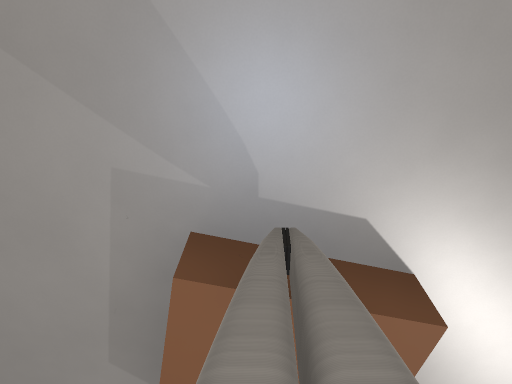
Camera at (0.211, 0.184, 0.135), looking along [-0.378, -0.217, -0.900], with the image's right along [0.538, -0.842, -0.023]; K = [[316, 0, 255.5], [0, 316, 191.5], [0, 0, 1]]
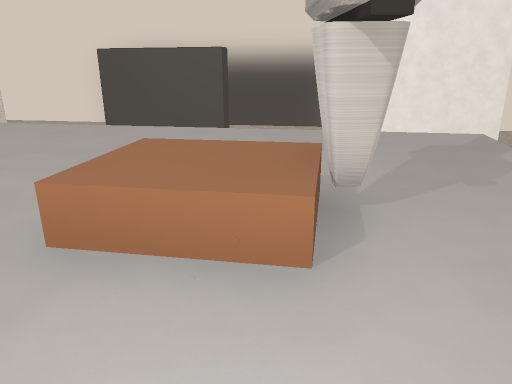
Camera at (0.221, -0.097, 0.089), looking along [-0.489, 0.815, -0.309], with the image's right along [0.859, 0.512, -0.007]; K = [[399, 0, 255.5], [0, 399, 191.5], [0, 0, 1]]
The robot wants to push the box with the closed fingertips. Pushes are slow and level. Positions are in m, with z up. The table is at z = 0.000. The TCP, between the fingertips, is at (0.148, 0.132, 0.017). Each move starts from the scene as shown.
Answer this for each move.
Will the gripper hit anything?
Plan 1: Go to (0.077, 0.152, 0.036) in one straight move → Yes
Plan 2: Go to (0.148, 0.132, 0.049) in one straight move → No
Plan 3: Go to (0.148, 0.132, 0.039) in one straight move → No
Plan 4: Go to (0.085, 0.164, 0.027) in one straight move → Yes
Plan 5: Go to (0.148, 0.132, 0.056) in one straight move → No
